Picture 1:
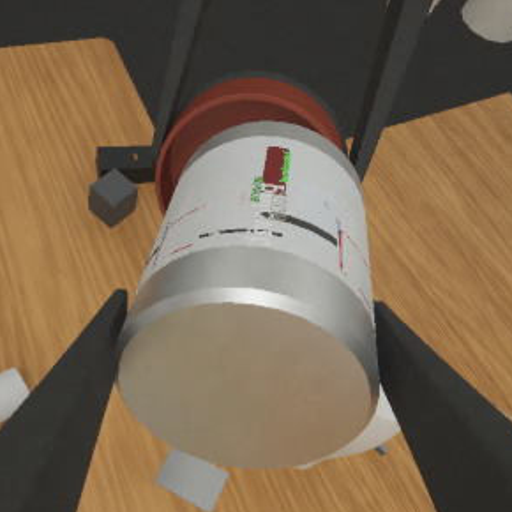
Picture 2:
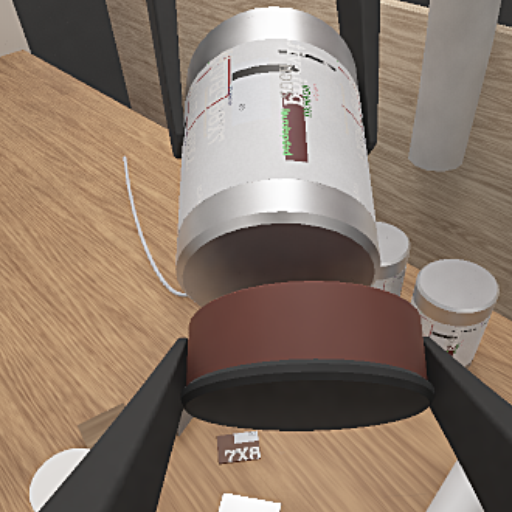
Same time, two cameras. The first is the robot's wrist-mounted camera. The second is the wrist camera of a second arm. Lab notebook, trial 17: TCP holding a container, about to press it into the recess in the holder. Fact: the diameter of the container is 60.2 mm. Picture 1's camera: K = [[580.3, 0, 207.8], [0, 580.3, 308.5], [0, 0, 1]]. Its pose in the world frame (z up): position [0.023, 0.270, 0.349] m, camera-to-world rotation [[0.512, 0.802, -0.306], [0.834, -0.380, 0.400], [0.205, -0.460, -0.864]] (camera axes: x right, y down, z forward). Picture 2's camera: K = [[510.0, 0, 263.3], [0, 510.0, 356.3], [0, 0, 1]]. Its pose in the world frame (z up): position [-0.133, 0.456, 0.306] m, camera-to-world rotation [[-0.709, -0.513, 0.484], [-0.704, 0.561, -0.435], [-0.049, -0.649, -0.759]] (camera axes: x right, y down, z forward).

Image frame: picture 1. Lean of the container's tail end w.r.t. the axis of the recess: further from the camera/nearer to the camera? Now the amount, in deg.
5° further

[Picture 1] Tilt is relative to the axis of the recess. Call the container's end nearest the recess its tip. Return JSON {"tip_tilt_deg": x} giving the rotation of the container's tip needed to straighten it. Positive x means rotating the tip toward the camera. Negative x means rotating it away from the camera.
{"tip_tilt_deg": -5}

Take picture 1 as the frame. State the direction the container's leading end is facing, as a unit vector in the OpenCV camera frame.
[0.15, -0.66, 0.74]

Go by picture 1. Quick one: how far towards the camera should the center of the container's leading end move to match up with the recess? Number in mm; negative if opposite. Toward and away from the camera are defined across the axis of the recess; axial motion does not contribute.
-2

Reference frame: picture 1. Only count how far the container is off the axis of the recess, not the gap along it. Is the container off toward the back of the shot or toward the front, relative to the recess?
Toward the front

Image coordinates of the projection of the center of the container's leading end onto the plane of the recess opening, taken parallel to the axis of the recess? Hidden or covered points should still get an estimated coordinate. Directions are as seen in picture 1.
(270, 189)

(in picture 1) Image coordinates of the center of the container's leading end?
(268, 207)

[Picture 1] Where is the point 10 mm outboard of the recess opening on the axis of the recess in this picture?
(245, 204)

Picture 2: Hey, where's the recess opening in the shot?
(303, 330)

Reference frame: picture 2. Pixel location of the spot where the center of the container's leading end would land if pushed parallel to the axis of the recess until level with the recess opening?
(278, 326)

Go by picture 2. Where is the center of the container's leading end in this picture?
(278, 283)

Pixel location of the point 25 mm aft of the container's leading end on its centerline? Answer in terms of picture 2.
(275, 214)

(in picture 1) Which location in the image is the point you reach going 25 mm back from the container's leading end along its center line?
(261, 252)

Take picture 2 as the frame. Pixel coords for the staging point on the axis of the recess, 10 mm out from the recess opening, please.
(302, 299)

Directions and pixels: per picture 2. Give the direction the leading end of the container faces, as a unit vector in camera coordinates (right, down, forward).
[0.02, 0.92, -0.39]

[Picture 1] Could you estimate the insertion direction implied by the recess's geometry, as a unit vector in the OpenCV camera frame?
[0.15, -0.59, 0.80]

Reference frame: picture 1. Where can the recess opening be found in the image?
(248, 191)

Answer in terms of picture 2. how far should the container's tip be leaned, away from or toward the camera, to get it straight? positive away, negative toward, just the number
+5°

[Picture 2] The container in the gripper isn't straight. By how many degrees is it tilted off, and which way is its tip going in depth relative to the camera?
5°, tip toward the camera
